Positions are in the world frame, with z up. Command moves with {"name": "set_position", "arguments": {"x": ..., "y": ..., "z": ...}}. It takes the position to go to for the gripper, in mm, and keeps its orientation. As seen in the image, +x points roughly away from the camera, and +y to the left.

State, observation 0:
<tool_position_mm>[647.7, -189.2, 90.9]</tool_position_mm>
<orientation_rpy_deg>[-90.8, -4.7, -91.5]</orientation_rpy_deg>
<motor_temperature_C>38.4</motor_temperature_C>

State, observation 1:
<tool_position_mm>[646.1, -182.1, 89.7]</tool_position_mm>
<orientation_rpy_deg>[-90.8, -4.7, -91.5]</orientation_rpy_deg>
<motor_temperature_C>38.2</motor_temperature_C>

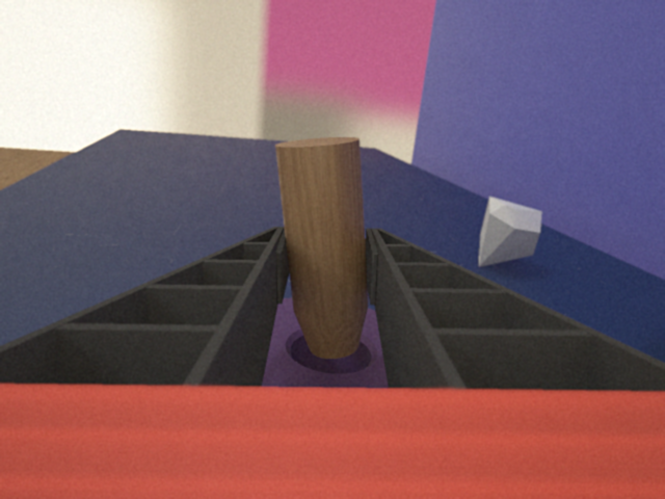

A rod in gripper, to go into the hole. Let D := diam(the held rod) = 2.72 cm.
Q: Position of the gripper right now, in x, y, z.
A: [646.1, -182.1, 89.7]
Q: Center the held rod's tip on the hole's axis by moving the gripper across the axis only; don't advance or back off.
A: {"name": "set_position", "arguments": {"x": 649.4, "y": -181.5, "z": 89.7}}
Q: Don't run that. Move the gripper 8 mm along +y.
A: {"name": "set_position", "arguments": {"x": 646.1, "y": -174.1, "z": 89.7}}
